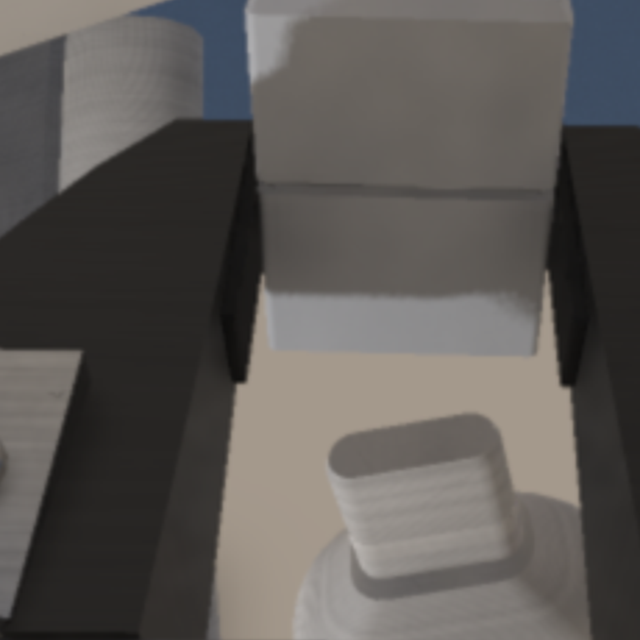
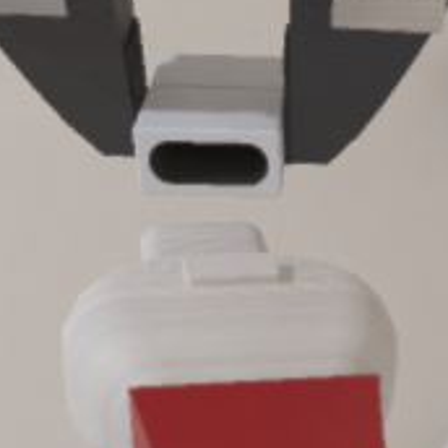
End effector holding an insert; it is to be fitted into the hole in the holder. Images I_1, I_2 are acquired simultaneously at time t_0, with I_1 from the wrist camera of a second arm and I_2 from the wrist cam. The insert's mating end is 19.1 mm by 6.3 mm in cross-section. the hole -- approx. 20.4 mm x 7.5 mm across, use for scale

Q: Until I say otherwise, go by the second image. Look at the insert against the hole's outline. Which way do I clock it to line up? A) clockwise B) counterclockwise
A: B

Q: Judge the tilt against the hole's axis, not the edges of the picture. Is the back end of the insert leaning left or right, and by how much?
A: Right, 12°

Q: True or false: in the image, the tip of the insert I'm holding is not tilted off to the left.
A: False

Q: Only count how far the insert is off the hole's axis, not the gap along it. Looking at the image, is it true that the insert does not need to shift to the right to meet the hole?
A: Yes

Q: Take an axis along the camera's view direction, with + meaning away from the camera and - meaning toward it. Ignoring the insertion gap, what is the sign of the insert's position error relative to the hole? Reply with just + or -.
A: +

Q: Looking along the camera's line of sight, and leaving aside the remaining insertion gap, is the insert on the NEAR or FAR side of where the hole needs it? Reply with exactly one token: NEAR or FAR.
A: FAR
